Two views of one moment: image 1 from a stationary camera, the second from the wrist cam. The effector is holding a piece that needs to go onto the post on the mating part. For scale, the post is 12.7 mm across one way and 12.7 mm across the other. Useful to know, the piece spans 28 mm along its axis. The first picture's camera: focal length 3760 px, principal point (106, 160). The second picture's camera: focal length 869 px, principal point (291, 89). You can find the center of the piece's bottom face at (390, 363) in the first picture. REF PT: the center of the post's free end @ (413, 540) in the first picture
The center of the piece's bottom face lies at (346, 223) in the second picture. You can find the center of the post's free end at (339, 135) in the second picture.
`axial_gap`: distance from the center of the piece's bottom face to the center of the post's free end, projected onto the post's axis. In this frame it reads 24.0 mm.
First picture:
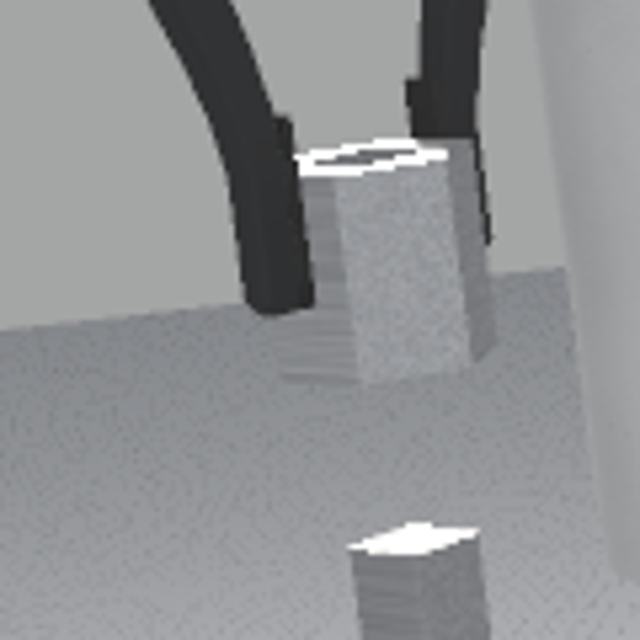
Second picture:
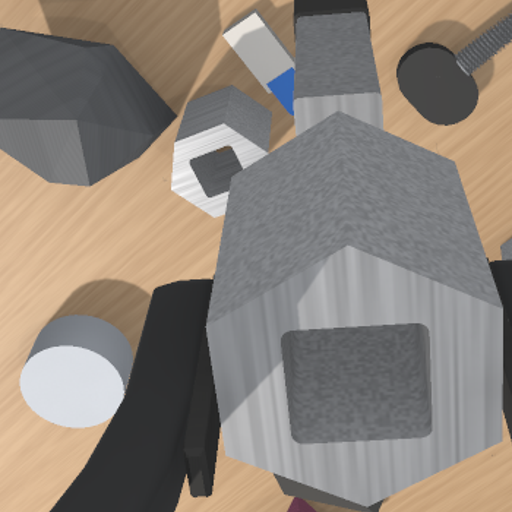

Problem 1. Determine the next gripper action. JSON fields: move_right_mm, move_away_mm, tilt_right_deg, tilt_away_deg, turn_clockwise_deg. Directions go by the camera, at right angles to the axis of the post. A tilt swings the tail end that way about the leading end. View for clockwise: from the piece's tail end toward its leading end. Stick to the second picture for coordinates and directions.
{"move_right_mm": 0.0, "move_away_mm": 0.0, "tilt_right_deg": 0, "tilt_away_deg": 0, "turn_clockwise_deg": 0}
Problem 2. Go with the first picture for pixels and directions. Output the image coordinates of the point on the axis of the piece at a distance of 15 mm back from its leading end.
(375, 252)
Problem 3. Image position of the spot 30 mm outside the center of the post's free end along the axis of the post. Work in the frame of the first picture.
(384, 319)
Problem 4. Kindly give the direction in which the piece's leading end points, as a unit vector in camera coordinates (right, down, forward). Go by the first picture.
[0.14, 0.98, 0.12]
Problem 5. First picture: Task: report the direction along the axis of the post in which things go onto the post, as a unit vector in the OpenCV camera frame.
[0.14, 0.98, 0.12]
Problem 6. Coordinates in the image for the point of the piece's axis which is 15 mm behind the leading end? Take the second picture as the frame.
(352, 299)
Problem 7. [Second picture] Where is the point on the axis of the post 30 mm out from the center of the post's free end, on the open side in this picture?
(348, 251)
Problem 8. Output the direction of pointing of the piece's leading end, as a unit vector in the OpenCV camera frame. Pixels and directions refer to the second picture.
[0.02, -0.39, 0.92]
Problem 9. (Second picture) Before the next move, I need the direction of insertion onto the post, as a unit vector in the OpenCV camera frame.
[0.02, -0.39, 0.92]
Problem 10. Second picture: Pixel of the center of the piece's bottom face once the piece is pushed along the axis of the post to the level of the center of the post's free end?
(339, 135)
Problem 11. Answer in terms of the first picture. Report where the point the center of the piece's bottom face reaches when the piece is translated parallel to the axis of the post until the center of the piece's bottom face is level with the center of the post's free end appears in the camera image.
(413, 540)
